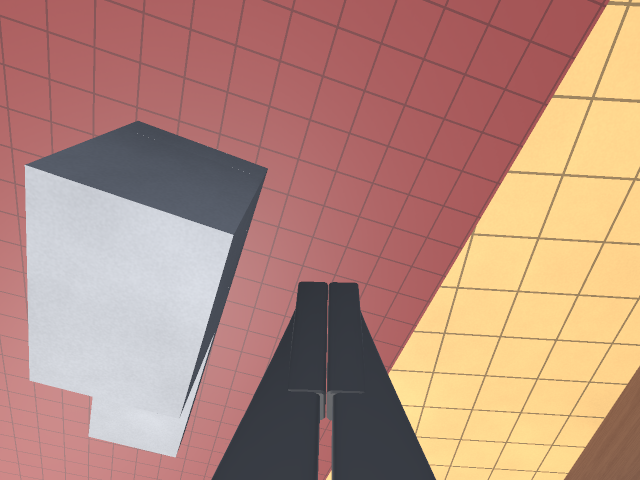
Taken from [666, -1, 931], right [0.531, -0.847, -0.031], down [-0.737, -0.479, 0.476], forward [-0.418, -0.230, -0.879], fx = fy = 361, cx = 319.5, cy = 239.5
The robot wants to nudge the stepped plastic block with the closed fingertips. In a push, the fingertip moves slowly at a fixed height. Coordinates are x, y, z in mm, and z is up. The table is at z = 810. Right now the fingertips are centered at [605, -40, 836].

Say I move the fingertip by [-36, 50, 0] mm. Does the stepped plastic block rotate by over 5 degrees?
Yes.

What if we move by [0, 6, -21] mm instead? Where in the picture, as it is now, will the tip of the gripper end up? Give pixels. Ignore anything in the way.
[314, 254]
